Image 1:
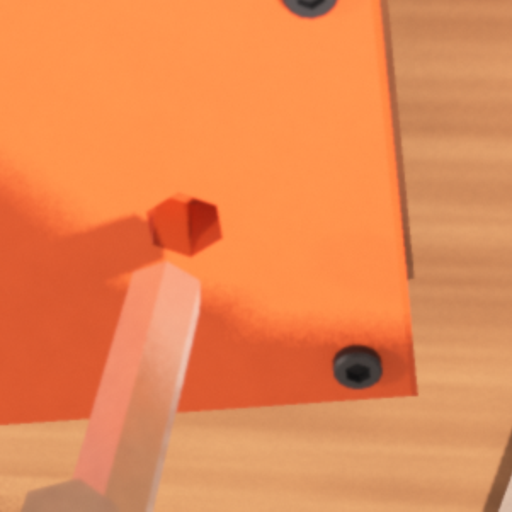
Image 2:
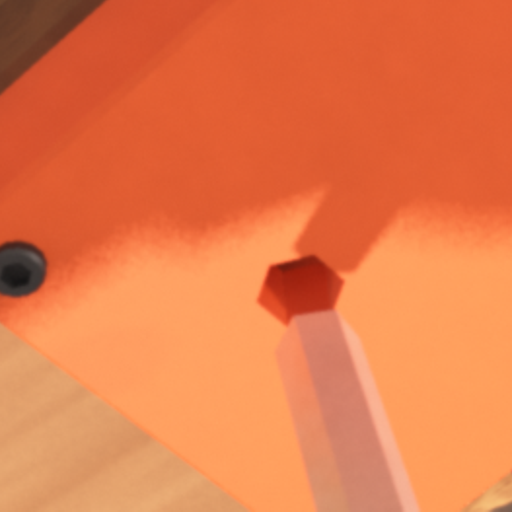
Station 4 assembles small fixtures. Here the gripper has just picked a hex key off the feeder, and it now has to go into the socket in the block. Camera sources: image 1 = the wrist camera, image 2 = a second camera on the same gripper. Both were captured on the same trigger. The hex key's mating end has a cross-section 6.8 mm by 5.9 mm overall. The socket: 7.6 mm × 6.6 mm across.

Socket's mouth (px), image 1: (184, 225)
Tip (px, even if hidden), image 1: (167, 288)
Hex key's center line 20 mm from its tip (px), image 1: (121, 460)
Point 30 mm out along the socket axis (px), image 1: (170, 473)
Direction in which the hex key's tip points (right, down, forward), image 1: [0.21, -0.51, 0.83]
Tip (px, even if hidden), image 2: (316, 342)
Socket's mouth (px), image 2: (300, 291)
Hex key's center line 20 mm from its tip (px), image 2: (365, 503)
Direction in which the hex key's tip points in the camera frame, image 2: [-0.22, -0.34, 0.91]
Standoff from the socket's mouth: 8 mm
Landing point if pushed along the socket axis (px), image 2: (309, 279)
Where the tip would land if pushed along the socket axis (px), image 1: (171, 229)

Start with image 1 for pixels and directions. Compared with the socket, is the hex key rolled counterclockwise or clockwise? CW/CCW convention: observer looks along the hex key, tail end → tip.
Clockwise

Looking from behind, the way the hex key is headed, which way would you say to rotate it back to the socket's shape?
Counterclockwise.

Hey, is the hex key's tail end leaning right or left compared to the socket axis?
Left

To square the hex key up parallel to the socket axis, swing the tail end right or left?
Right

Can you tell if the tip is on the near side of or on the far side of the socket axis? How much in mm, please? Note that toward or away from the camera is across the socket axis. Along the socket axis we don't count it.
Far side, 1 mm

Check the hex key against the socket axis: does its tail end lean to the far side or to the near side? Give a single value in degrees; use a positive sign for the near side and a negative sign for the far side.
-1

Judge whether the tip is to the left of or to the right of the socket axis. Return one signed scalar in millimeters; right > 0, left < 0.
-1

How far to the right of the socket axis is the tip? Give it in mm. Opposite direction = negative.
-1

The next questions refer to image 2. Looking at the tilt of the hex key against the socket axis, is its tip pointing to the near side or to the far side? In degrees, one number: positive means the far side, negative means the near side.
4

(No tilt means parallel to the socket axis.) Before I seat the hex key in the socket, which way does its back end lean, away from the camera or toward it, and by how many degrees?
Toward the camera, by 4 degrees.
